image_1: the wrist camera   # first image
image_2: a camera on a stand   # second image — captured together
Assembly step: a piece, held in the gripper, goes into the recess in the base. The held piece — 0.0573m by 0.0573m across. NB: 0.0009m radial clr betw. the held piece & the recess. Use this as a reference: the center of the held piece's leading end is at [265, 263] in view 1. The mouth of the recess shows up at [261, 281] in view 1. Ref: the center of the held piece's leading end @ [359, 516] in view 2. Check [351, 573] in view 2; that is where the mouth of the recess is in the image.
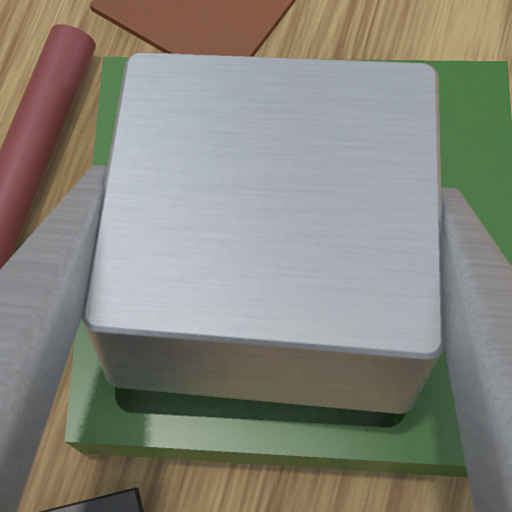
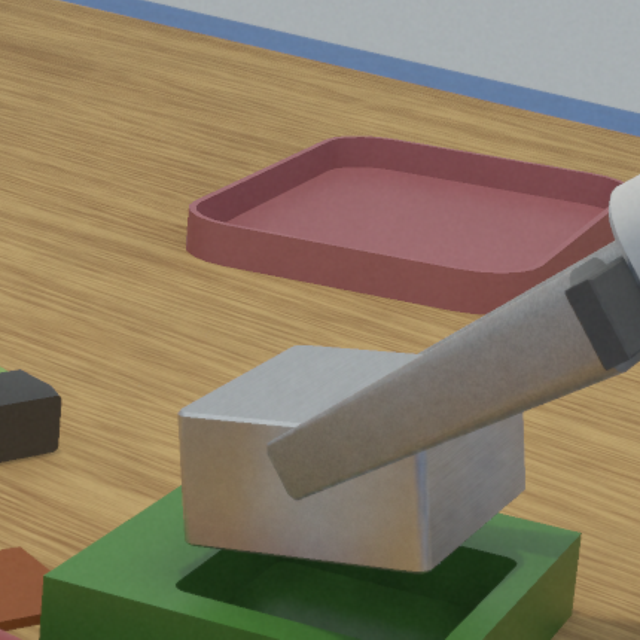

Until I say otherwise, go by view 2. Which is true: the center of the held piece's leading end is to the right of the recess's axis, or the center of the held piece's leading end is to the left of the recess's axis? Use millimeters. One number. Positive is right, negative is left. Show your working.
Lower end at [359, 516], recess at [351, 573]
Gap along the axis ≈ 13.3 mm
Pushed straight in, it lands at [353, 573]
Its miss has a component of 2.6 px right
Scale that way ≈ 4.57 px/mm
Offset = 2.6 / 4.57 = 0.6 mm
Answer: 0.6
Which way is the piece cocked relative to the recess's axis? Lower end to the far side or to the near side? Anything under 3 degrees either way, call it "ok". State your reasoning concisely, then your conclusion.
Lower end at [359, 516]
20 mm back along its center line: [355, 427]
If it were straight, that would be at [368, 429]
The difference has a component of 1.3 px to the far side
At about 1.56 px/mm, that's 1.3 / 1.56 = 0.8 mm
Its upper end leans asin(0.8 / 20) = 2° that way, so its lower end points to the near side
Answer: ok
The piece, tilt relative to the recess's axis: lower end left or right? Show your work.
Lower end at [359, 516]
20 mm back along its center line: [355, 427]
If it were straight, that would be at [368, 429]
The difference has a component of 12.7 px left
At about 4.62 px/mm, that's 12.7 / 4.62 = 2.7 mm
Its upper end leans asin(2.7 / 20) = 8° that way, so its lower end points right
Answer: right
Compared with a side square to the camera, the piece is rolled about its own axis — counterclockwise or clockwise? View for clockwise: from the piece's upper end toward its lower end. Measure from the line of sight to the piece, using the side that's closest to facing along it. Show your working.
Across its lower end, its midline runs from [246, 503] to [478, 530]
Square to the camera, that would run from [231, 522] to [487, 510]
So it's rolled about 26° clockwise
Answer: clockwise
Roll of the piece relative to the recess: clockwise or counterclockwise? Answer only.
clockwise
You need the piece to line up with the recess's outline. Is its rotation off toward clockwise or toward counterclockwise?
It's off toward clockwise.
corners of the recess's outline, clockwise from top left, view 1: [135, 152], [400, 158], [406, 428], [113, 411]
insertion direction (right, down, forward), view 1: [0.10, 0.33, 0.94]
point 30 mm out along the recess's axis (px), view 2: [364, 444]
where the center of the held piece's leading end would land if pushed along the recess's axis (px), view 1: [263, 283]
